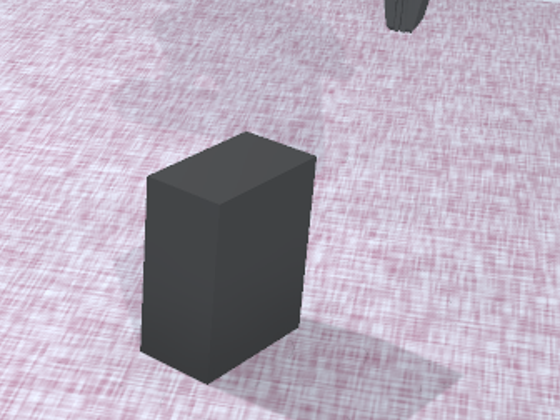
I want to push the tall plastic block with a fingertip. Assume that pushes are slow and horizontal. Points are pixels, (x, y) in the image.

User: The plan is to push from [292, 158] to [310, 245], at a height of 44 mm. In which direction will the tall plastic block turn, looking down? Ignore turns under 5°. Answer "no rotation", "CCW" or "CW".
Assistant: CW
